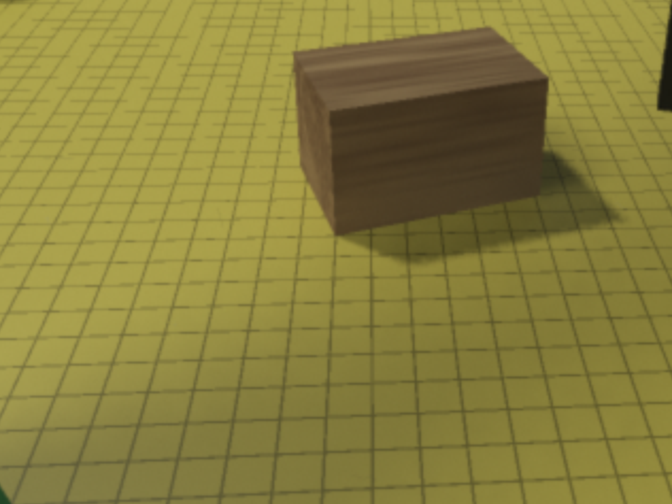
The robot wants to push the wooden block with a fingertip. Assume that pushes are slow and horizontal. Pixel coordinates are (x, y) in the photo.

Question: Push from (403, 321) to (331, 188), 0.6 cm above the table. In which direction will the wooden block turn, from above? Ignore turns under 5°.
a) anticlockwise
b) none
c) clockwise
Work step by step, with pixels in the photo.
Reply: In the photo, it goes mostly up.
The center of mass is at (417, 124). Projected to the push's height, it's at (417, 164).
The push's line passes left of the center of mass.
Pushing up, left of the center of mass, turns it clockwise.
Answer: c
